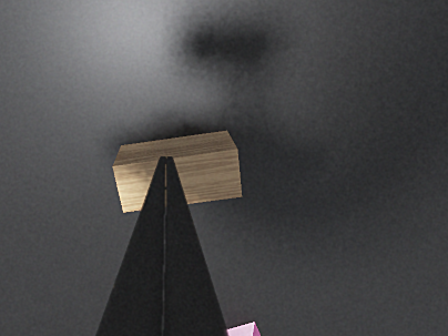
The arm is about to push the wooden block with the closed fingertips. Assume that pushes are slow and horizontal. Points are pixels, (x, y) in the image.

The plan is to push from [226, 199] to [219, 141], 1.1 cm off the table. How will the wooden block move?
It slides, and turns counterclockwise by about 40° (seen from above).
